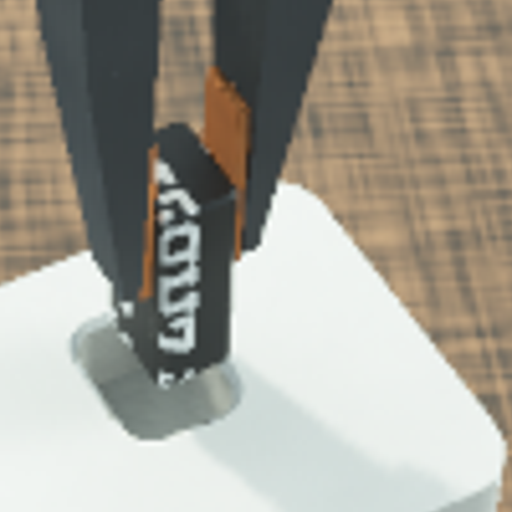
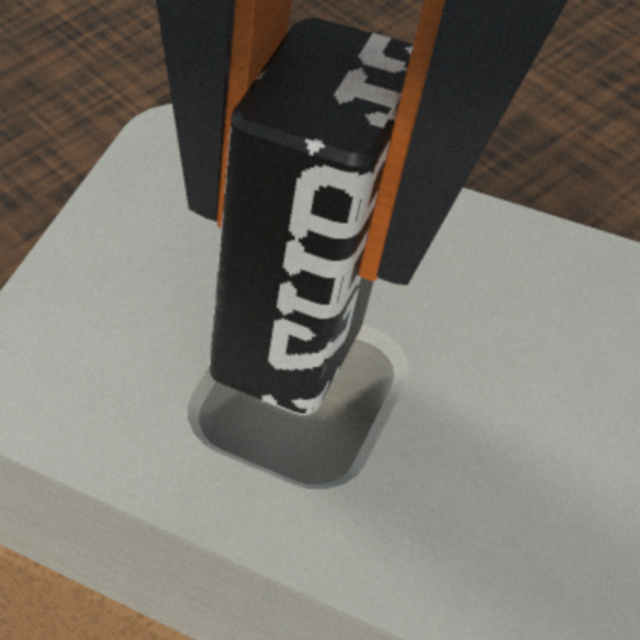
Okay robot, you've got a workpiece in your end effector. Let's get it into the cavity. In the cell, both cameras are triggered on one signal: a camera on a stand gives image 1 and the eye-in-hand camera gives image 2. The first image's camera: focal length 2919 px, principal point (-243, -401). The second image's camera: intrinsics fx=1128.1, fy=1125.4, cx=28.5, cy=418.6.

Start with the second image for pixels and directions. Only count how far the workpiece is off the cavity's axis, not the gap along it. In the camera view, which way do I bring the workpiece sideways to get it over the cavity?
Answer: To the right

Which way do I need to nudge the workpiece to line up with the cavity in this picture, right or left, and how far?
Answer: Right, 3 mm

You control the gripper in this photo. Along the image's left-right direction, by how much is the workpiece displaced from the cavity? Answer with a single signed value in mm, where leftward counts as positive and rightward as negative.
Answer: +3 mm

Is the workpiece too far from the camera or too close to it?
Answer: Too far from the camera, by 1 mm.
